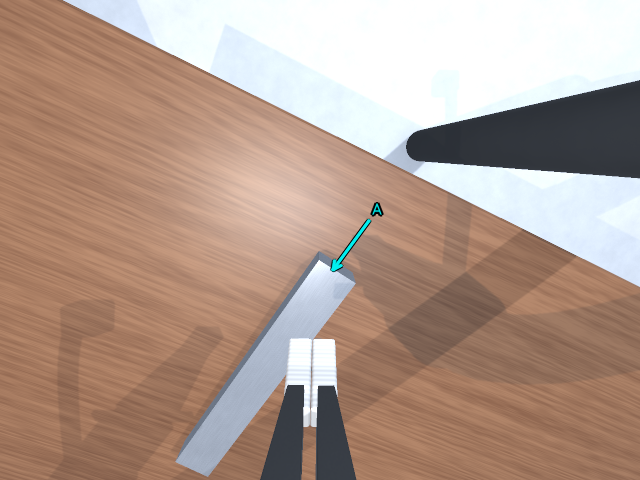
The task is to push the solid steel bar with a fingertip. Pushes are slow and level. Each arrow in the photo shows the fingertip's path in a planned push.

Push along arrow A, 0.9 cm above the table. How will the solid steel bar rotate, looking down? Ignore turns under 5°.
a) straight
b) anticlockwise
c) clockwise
a
